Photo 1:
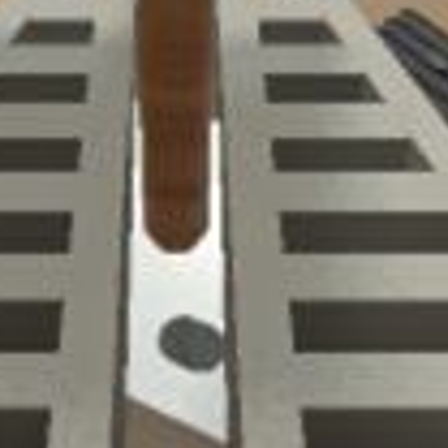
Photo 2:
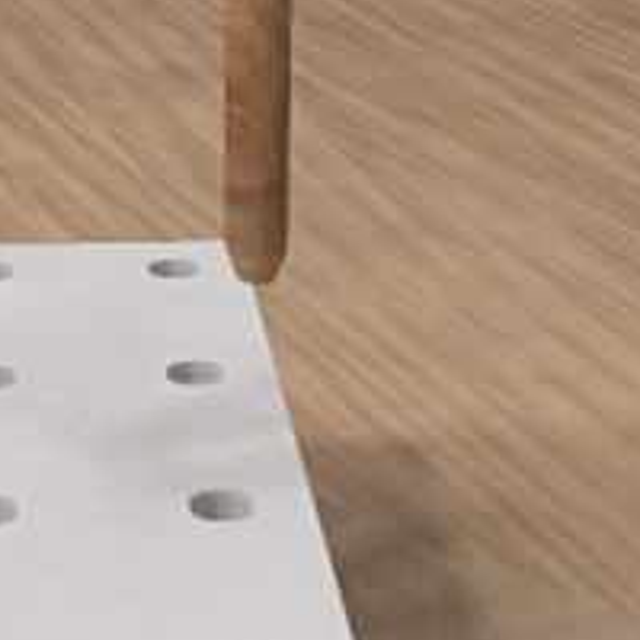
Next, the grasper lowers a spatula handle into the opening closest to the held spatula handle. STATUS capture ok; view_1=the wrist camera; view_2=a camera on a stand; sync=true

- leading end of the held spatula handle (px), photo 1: (176, 242)
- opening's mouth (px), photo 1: (192, 343)
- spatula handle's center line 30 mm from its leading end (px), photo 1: (176, 84)
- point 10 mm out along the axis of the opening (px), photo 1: (191, 304)
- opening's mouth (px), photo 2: (222, 505)
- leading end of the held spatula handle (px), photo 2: (255, 279)
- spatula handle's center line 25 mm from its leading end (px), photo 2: (257, 69)
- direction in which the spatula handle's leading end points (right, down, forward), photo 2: [0.00, 0.91, 0.42]
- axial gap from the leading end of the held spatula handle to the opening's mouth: 29.1 mm
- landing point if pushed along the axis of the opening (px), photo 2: (252, 506)
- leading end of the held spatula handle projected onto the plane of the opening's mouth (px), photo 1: (178, 363)

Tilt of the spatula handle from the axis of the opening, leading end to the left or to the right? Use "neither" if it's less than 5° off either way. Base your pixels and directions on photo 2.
neither

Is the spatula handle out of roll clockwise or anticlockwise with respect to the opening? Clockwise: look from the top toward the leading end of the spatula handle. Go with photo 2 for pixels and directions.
anticlockwise

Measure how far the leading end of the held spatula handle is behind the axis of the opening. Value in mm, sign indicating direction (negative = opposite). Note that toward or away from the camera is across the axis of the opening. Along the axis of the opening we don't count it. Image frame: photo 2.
0.0

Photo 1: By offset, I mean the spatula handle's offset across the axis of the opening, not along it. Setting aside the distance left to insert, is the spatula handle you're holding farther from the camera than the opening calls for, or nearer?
Nearer

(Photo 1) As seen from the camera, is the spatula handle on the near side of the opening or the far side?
near

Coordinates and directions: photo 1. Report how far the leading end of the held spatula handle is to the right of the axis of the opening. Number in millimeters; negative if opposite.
-2.0

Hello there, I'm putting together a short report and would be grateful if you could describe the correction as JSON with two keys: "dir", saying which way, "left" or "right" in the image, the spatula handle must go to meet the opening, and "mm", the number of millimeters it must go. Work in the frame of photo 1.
{"dir": "right", "mm": 2.0}
